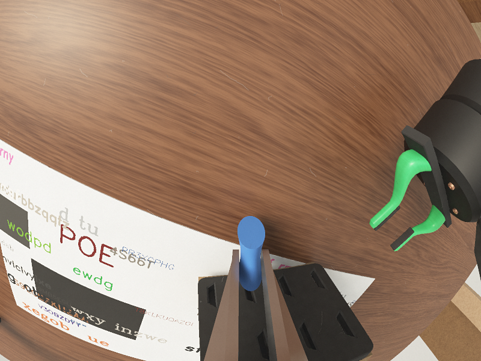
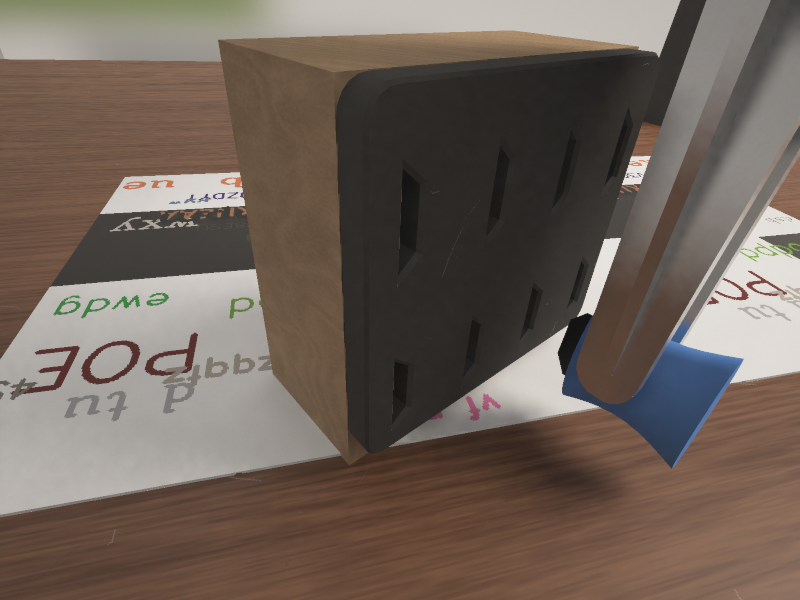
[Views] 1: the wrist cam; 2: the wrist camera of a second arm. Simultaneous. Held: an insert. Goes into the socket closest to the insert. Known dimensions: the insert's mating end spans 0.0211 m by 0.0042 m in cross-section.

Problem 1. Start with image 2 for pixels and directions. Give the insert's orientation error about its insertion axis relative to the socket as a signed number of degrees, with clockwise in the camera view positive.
9°
